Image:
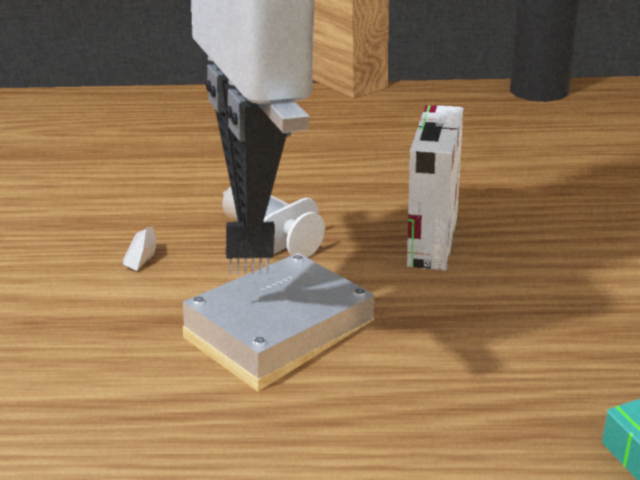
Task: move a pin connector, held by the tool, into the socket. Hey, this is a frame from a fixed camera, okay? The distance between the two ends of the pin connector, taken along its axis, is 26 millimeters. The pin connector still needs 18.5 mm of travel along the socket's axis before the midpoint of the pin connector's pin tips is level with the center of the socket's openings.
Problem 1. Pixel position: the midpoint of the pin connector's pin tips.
[248, 273]
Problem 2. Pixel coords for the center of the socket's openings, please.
[276, 284]
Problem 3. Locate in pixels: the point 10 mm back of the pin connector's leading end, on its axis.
[249, 254]
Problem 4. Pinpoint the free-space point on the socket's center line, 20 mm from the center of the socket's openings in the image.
[276, 249]
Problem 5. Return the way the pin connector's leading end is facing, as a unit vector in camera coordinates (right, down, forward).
[-0.07, 0.90, 0.43]
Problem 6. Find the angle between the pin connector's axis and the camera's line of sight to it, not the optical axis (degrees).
62
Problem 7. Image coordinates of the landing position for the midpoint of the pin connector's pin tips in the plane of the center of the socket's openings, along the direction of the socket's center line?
[249, 306]
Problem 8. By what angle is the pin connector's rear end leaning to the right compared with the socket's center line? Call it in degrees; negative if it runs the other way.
2
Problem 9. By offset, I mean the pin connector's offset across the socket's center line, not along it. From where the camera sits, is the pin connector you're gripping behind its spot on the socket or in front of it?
In front
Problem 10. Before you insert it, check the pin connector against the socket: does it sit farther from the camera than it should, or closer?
Closer
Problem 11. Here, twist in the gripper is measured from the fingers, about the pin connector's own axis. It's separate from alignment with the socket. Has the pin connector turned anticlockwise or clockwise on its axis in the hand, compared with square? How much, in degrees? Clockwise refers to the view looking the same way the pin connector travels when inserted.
10° clockwise
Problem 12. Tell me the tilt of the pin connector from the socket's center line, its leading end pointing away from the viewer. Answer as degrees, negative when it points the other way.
-2
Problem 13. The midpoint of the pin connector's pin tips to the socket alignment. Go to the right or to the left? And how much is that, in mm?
13.4 mm right
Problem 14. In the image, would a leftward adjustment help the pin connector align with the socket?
No
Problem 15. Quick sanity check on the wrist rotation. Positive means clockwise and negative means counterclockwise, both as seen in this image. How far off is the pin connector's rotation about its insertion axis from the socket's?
33°
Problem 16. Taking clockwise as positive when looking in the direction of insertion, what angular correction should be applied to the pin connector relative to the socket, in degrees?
-33°
